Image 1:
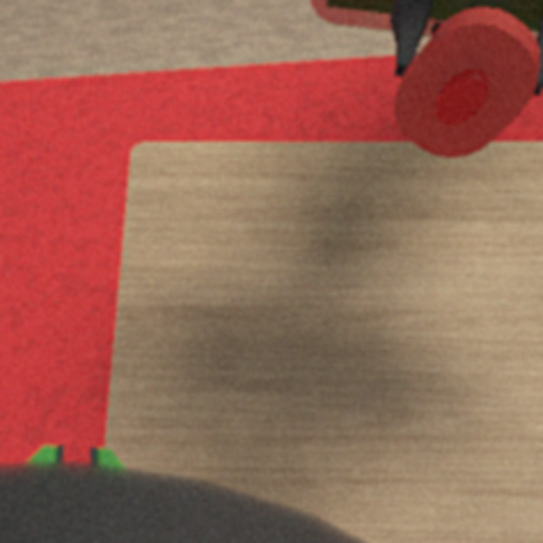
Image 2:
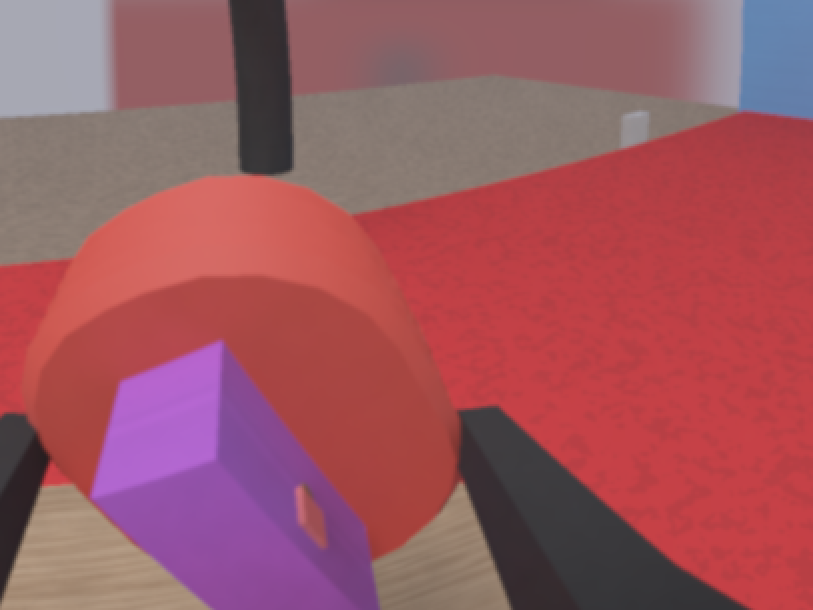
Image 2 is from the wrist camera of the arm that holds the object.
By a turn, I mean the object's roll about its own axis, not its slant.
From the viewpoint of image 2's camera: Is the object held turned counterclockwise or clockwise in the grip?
Counterclockwise
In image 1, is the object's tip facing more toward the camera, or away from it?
Toward
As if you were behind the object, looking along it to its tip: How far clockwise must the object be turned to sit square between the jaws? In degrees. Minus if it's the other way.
28
